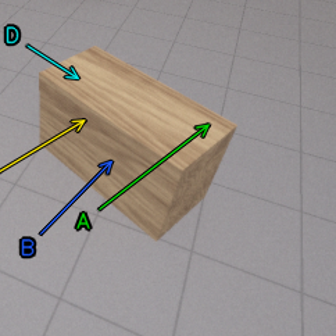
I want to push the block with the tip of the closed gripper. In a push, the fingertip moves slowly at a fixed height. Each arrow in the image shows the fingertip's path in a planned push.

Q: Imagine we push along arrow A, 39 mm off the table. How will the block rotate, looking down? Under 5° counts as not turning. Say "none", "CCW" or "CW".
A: CCW
